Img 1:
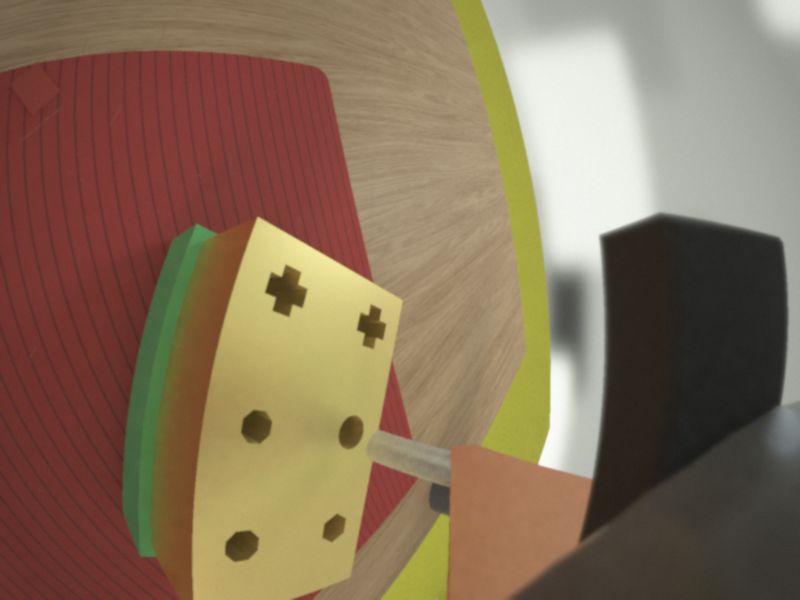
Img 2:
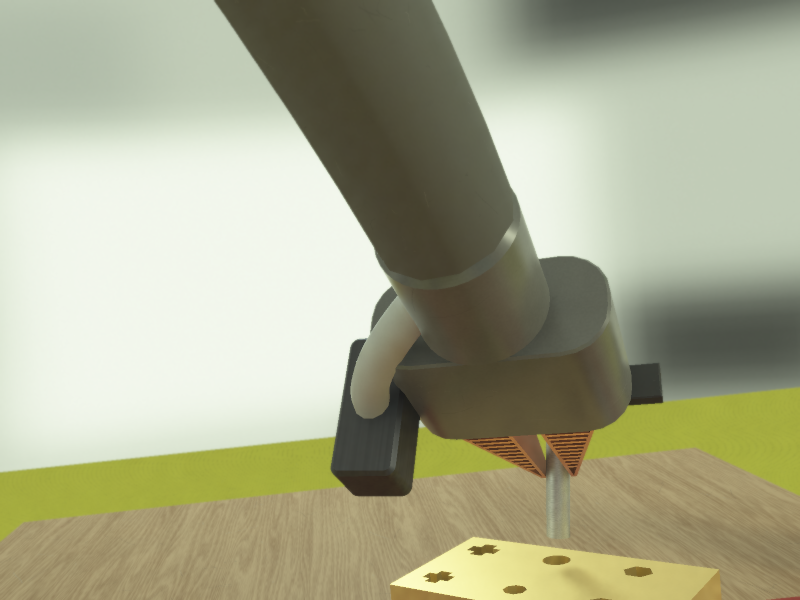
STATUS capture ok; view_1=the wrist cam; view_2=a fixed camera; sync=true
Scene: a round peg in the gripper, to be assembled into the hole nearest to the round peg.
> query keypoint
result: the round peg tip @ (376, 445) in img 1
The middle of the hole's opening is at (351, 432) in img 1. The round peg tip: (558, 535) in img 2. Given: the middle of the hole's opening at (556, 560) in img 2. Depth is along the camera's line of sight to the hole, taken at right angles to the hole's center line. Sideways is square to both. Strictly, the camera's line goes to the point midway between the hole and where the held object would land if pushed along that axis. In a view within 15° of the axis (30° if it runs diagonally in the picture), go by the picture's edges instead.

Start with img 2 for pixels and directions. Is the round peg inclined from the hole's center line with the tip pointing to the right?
no

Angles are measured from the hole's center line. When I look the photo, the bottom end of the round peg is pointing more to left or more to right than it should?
left

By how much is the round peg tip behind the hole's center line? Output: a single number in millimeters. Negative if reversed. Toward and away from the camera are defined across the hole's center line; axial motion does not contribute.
0

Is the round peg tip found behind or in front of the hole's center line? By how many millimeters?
0 mm

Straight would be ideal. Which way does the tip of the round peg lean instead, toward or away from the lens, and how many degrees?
Toward the lens, 3°

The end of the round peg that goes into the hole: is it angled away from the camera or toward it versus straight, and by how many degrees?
Toward the camera, 3°

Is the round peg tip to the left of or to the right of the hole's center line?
right
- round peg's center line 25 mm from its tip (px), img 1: (444, 467)
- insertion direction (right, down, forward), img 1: [-0.81, 0.01, 0.58]
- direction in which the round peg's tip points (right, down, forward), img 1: [-0.85, -0.06, 0.53]
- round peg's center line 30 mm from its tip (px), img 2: (557, 470)
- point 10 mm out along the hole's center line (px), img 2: (554, 538)
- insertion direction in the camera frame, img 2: [0.09, 1.00, 0.04]
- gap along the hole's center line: 11 mm
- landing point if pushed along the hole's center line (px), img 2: (560, 560)
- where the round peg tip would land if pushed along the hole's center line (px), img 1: (351, 437)

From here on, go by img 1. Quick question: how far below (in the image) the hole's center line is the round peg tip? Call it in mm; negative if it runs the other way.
+2

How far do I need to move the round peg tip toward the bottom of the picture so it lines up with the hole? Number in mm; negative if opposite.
-2
